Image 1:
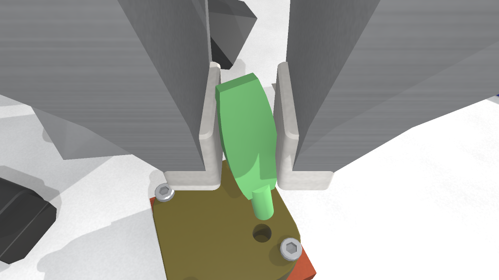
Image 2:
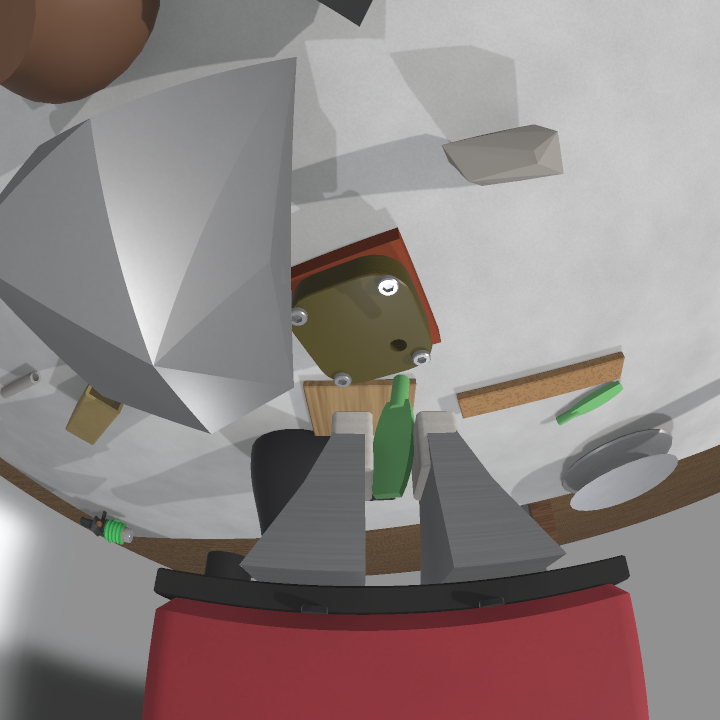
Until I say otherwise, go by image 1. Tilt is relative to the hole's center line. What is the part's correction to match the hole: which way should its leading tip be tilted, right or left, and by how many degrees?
Left, 9 degrees
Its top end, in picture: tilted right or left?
left
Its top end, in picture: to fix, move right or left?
right
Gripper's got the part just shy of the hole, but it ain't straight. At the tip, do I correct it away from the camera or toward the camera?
Away
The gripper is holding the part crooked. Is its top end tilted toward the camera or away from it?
away
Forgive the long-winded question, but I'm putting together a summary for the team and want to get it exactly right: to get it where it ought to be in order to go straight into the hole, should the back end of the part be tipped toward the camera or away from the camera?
Toward
